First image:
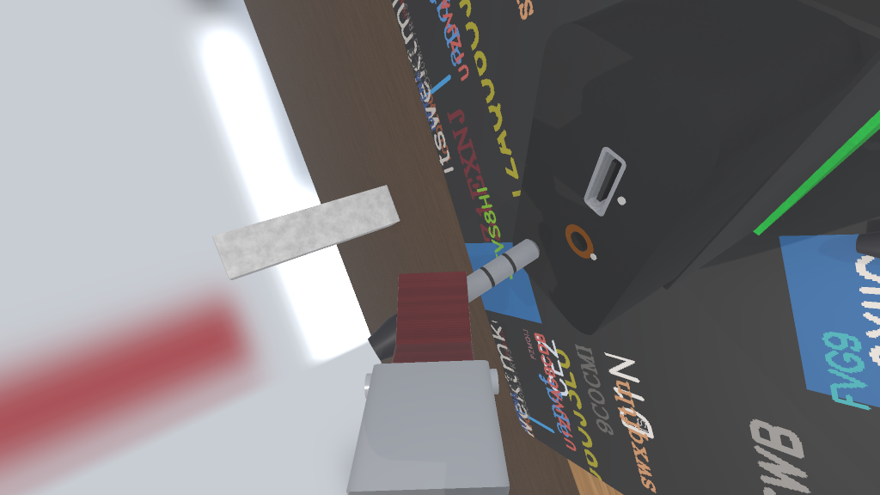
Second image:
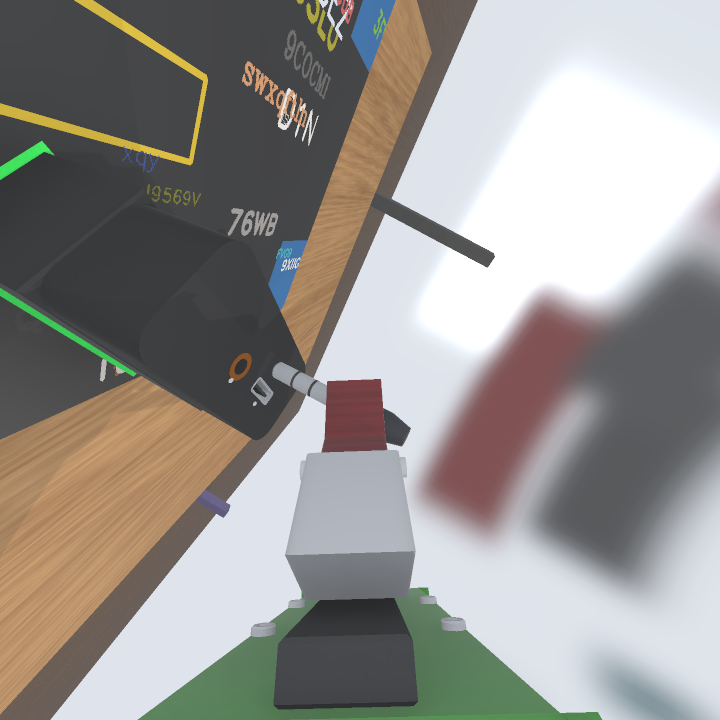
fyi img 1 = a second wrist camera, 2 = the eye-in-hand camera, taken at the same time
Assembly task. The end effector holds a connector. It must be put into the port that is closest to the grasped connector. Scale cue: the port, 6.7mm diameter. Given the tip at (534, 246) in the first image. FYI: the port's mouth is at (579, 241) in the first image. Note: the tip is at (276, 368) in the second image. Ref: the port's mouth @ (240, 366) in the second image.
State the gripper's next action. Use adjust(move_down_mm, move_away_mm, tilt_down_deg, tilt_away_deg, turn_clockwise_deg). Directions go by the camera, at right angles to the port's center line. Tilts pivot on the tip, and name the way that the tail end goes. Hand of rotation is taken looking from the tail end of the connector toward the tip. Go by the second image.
adjust(5.1, -1.8, -1, 2, 0)
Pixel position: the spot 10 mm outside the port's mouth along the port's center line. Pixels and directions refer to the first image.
(551, 257)
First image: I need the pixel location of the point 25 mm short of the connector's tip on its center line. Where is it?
(463, 292)
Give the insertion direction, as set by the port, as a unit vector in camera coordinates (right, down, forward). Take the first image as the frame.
[0.85, -0.47, 0.24]
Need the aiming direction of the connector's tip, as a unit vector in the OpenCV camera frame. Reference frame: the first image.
[0.83, -0.50, 0.23]
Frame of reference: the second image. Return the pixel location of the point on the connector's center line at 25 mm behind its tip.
(333, 398)
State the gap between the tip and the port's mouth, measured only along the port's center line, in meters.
0.012
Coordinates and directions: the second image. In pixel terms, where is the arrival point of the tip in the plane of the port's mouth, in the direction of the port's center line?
(250, 355)
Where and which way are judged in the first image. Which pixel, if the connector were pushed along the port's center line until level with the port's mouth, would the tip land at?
(566, 227)
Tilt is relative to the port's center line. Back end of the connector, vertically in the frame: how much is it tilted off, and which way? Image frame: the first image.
2°, down
